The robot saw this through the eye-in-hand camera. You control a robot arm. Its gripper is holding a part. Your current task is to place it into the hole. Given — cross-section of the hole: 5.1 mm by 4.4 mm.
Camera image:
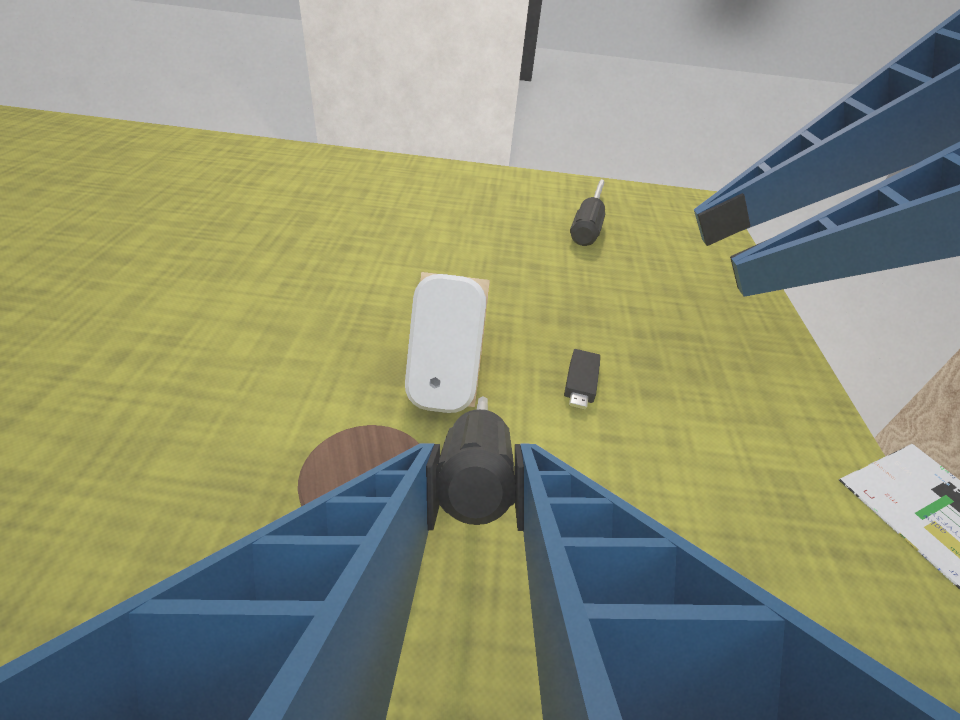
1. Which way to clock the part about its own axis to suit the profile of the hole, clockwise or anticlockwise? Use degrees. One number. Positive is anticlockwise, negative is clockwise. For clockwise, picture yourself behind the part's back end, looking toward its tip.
-7
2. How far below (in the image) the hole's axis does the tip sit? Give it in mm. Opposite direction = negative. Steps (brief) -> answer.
Tip at (483, 401), hole at (434, 382)
Gap along the axis ≈ 2.0 mm
Pushed straight in, it lands at (483, 400)
Its miss has a component of 17.0 px toward the bottom of the picture
Scale that way ≈ 2.38 px/mm
Offset = 17.0 / 2.38 = 7.1 mm
Answer: 7.1
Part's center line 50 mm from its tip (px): (480, 435)
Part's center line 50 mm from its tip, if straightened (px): (480, 435)
